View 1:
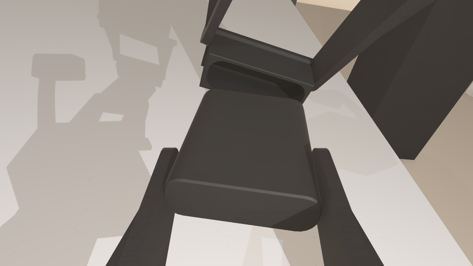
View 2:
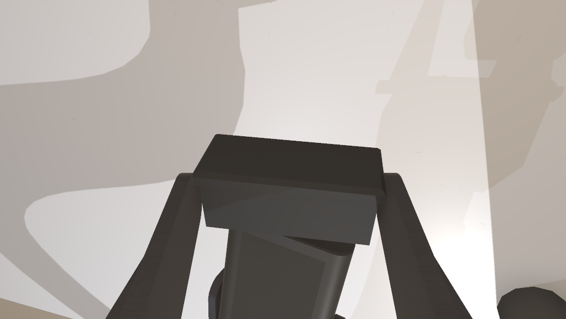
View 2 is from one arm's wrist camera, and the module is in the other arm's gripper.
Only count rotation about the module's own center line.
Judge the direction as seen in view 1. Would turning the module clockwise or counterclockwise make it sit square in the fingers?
counterclockwise

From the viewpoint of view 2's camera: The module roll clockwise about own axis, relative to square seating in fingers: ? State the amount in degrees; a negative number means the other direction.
-6

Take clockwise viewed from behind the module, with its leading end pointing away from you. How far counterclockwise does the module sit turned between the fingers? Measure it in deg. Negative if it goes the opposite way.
-6
